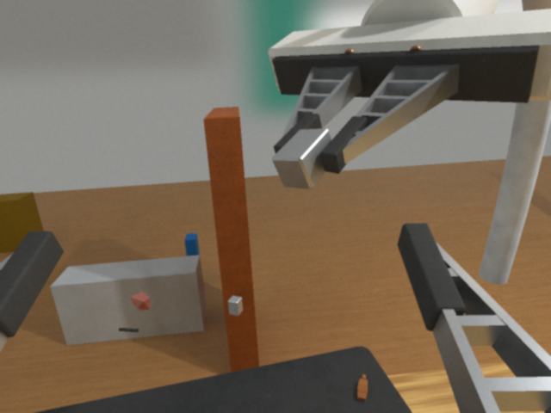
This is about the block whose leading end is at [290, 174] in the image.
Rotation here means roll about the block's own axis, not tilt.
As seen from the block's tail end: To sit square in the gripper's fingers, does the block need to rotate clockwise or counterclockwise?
counterclockwise
